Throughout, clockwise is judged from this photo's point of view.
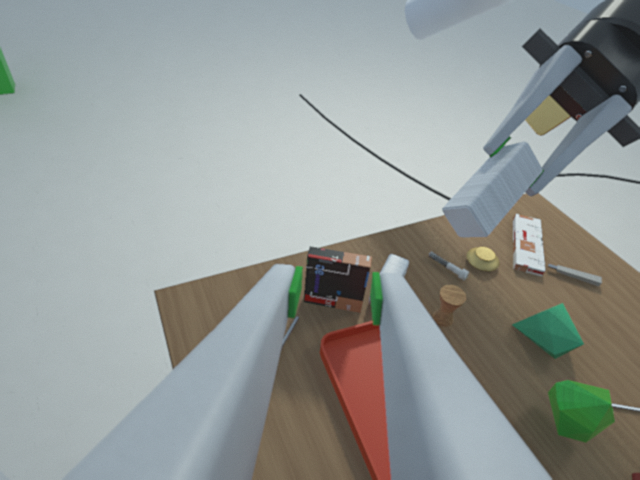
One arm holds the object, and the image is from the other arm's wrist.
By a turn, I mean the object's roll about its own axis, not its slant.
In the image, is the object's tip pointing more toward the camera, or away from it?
Toward

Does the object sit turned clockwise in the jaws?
Yes
